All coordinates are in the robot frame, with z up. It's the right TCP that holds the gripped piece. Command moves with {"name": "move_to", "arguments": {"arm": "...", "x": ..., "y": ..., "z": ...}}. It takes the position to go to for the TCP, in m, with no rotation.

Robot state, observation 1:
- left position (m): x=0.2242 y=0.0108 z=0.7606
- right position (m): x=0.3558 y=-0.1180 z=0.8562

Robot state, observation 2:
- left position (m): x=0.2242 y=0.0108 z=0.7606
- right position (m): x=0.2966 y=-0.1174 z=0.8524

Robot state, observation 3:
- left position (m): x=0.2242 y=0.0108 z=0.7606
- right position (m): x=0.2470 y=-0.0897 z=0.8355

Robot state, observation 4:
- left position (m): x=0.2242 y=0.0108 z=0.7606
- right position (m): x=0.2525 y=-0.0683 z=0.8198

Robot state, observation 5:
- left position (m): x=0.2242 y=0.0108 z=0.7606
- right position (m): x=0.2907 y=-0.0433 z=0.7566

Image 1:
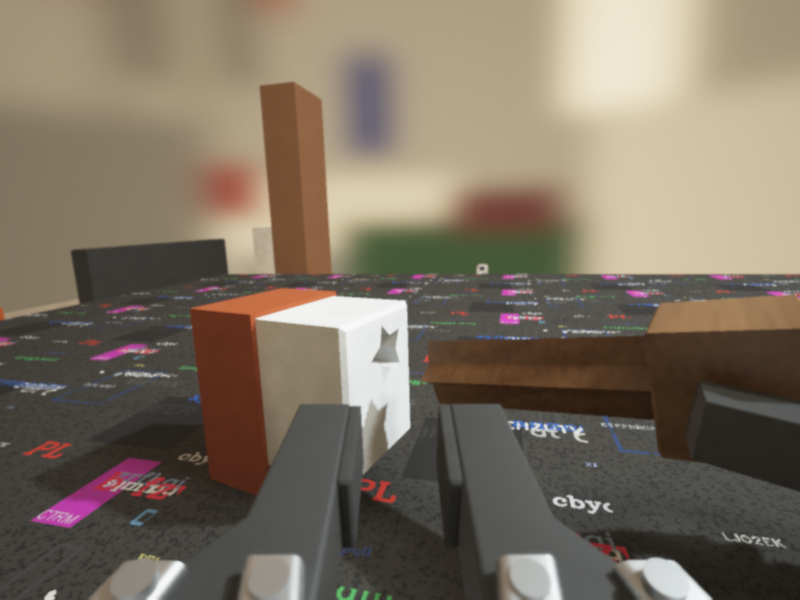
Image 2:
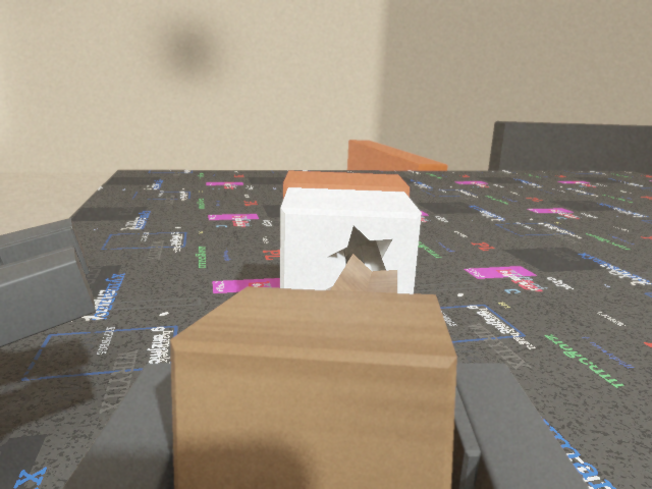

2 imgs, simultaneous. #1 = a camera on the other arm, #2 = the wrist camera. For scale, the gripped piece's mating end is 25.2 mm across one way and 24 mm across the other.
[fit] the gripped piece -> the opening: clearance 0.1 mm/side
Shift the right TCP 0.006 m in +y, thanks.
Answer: {"name": "move_to", "arguments": {"arm": "right", "x": 0.2907, "y": -0.0373, "z": 0.7566}}
